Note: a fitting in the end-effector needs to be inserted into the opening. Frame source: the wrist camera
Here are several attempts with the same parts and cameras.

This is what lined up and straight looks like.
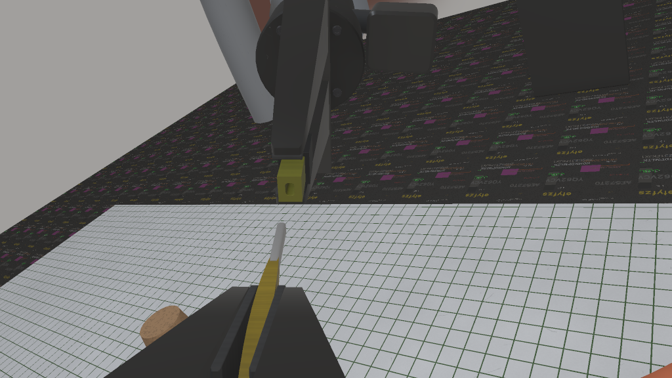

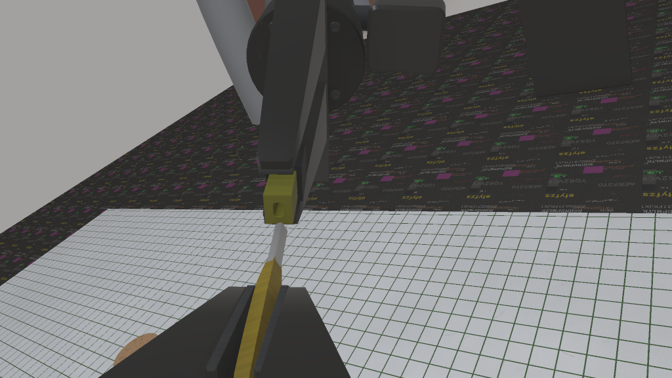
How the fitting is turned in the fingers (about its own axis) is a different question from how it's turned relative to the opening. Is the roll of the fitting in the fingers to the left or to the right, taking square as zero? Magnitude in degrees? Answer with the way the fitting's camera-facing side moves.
Left, 26 degrees
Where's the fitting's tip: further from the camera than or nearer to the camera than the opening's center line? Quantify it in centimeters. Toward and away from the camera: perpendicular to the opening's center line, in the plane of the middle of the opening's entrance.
Further, 0.5 cm
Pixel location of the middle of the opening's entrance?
[278, 209]
